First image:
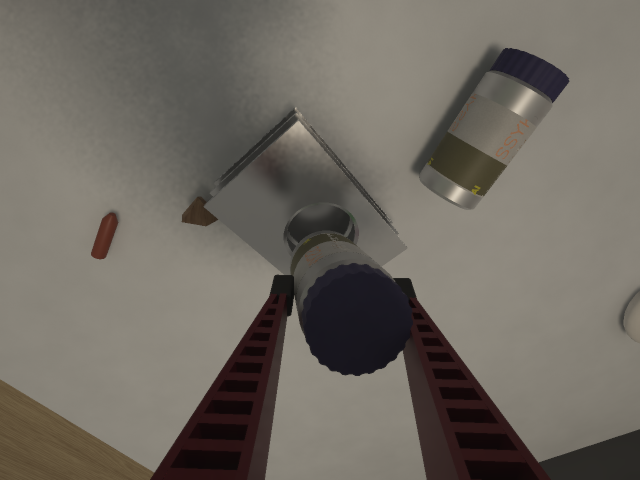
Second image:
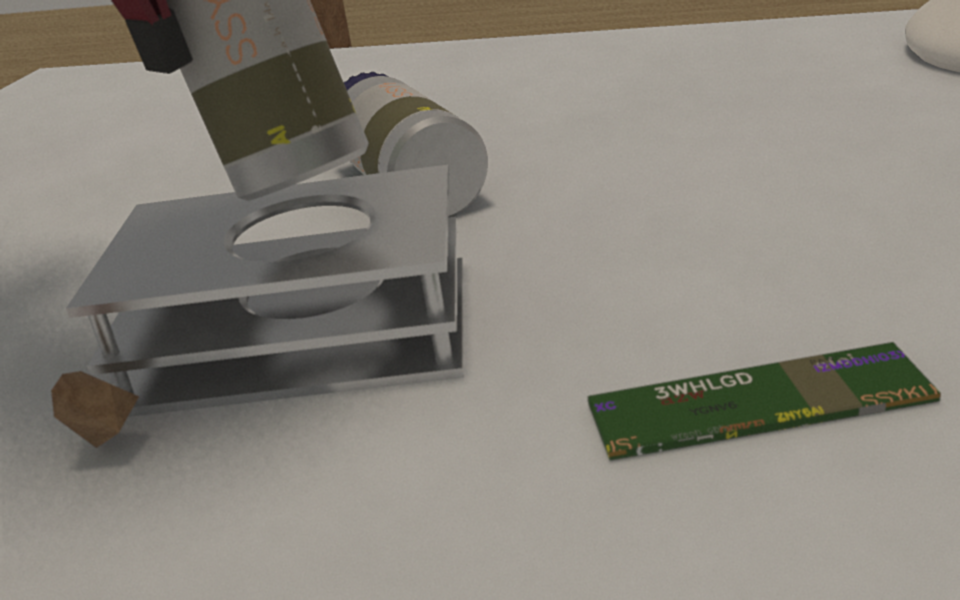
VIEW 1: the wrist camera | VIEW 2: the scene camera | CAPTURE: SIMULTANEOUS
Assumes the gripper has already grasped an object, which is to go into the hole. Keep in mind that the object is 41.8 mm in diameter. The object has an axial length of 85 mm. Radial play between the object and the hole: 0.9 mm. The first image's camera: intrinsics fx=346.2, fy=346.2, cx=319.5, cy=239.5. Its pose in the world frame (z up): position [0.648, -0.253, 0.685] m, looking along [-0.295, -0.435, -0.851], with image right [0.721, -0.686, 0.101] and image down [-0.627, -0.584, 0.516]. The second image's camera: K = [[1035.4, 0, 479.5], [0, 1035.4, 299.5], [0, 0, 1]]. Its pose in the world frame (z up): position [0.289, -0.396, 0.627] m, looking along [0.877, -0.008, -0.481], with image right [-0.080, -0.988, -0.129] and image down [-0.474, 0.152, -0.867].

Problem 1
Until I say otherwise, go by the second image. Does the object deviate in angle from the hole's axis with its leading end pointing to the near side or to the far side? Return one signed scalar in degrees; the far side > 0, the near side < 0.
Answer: -17.6

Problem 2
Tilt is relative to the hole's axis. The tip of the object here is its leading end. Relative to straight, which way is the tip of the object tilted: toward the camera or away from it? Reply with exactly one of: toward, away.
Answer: toward

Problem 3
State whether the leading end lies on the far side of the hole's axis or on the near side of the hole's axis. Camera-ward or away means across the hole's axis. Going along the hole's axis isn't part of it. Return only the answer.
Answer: near side

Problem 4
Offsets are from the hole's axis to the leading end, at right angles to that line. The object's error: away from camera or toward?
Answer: Toward the camera.

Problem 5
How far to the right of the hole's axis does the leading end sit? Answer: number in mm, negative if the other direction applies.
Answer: +5

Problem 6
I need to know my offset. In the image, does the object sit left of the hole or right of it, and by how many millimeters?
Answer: Right of it, 5 mm

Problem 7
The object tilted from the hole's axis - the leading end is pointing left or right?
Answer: right

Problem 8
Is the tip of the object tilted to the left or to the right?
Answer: The tip is tilted to the right.
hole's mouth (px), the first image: (321, 236)
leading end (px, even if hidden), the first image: (324, 264)
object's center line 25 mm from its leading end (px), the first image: (331, 276)
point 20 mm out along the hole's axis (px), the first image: (325, 254)
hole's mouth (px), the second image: (299, 226)
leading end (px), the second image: (306, 176)
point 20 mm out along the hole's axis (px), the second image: (285, 166)
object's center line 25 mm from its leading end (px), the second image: (271, 96)
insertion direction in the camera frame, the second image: [0.13, 0.87, 0.48]
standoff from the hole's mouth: 18 mm
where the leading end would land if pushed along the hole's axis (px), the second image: (318, 230)
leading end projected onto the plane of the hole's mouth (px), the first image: (321, 248)
